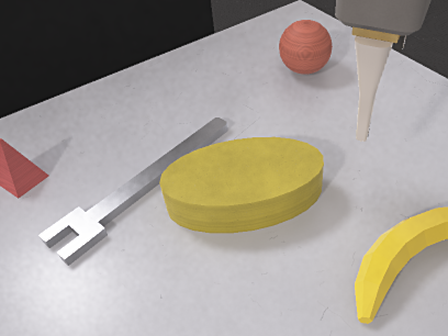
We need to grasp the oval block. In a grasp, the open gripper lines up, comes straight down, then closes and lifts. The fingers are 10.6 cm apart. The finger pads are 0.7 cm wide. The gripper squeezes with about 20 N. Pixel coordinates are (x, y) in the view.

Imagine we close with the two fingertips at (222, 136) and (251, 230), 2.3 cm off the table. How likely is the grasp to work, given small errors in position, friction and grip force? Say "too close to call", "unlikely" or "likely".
likely
